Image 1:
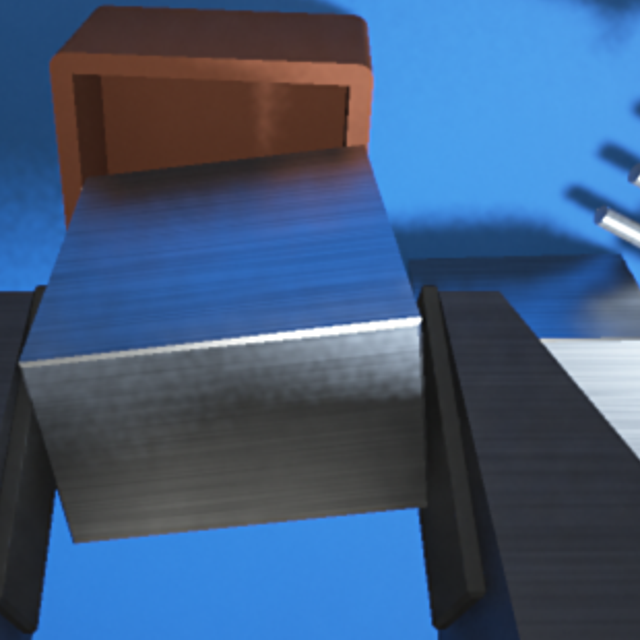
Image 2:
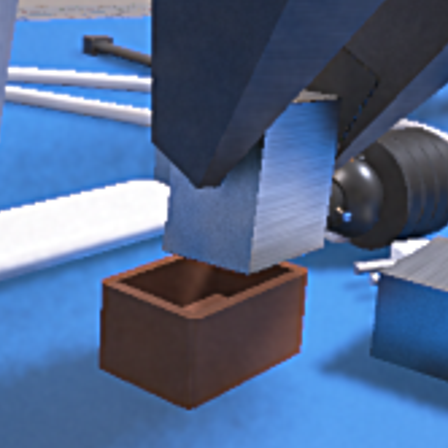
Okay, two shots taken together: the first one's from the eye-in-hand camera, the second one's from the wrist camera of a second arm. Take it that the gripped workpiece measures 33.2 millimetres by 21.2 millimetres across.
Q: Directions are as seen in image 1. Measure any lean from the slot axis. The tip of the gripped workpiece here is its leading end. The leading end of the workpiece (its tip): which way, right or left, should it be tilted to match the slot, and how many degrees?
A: Right, 6°
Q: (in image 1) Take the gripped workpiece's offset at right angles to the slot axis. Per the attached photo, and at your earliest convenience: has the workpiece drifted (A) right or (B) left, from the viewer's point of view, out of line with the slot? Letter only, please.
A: A
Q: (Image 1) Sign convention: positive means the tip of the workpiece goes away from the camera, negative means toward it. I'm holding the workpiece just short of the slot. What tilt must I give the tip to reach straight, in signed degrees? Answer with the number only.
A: -3
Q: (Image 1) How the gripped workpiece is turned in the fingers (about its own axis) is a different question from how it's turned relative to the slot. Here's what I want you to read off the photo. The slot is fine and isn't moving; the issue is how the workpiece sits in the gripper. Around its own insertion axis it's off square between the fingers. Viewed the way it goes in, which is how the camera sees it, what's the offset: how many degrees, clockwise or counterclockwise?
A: 8 degrees counterclockwise
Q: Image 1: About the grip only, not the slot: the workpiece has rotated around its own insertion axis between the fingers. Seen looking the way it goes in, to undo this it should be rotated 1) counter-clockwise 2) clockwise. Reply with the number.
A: 2
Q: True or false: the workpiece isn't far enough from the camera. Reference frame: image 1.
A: False
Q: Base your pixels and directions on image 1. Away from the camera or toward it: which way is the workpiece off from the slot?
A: away
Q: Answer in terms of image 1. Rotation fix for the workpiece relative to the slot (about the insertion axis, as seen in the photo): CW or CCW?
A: CW
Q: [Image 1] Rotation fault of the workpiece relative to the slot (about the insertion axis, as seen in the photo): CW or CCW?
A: CCW
